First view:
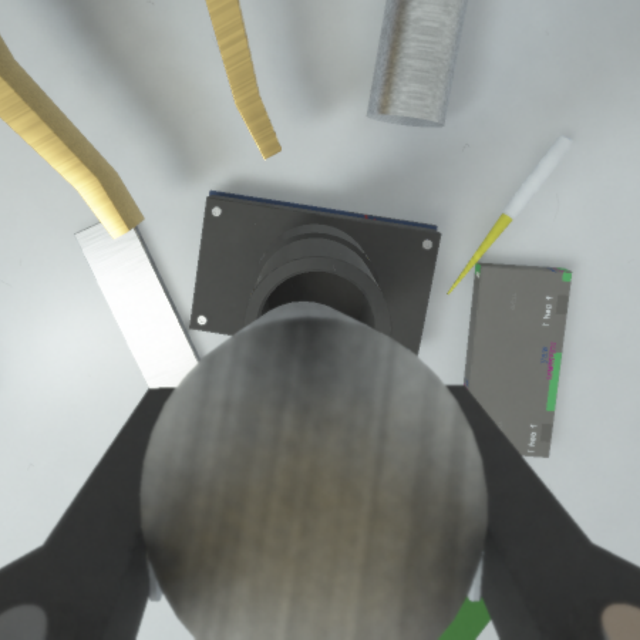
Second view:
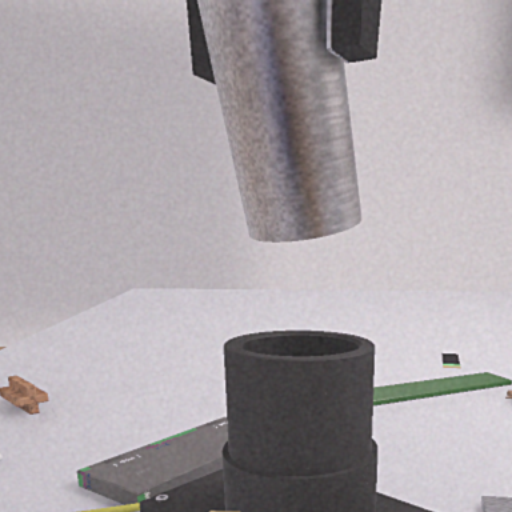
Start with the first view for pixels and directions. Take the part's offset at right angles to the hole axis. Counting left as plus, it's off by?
3.7 mm
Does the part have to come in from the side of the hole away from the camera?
No
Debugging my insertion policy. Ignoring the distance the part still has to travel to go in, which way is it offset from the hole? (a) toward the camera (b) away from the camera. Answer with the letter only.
a
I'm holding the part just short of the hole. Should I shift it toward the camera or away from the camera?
I should shift it away from the camera.
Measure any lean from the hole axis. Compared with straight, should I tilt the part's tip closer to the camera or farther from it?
Closer to the camera.
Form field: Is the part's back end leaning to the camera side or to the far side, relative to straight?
The back end leans 16° to the camera side.
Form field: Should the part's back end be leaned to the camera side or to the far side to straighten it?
The back end should be leaned 16° to the far side.
